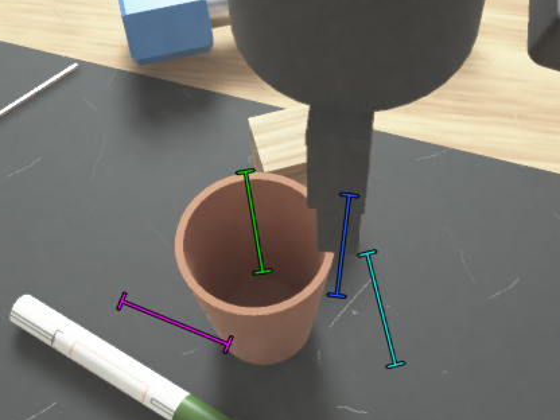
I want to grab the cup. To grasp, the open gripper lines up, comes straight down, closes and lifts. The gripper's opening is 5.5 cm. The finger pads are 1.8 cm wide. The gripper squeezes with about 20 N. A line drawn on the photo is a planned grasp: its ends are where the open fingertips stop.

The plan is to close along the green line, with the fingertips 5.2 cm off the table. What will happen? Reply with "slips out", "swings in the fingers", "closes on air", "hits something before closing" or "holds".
holds
